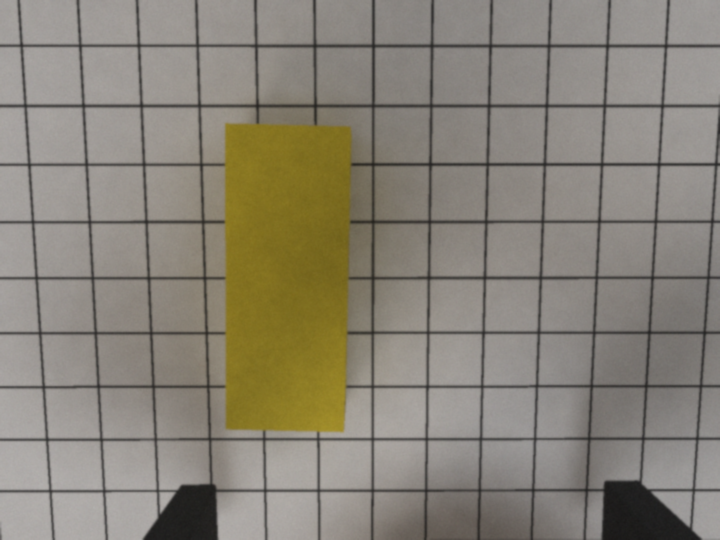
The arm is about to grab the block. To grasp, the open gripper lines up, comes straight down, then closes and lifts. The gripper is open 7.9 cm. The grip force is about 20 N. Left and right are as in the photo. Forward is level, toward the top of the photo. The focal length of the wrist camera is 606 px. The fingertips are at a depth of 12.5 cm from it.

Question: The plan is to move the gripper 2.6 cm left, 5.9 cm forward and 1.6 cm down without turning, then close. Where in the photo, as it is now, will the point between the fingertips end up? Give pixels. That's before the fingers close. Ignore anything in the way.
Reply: (290, 244)

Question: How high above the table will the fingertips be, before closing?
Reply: 0.7 cm

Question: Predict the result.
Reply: It's held firmly, and lifts cleanly.
